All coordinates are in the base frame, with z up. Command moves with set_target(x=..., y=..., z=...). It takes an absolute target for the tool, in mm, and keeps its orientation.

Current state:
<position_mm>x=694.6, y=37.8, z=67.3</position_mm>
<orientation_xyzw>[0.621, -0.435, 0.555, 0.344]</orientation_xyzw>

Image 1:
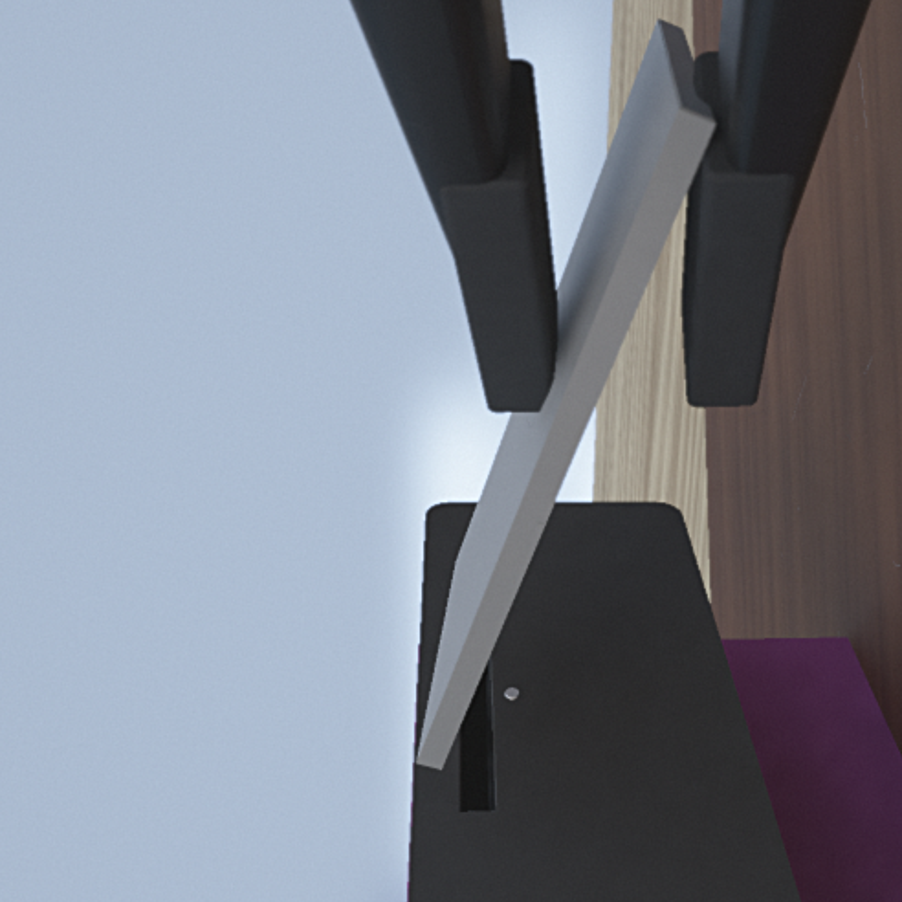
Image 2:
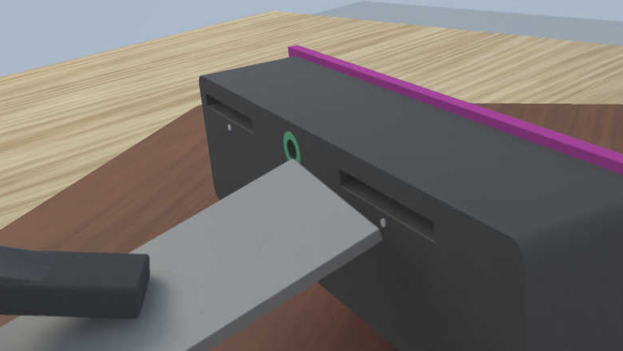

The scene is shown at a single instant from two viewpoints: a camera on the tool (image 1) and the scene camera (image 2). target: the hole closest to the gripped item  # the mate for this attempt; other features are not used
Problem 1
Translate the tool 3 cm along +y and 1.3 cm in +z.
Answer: set_target(x=694.6, y=67.8, z=80.3)
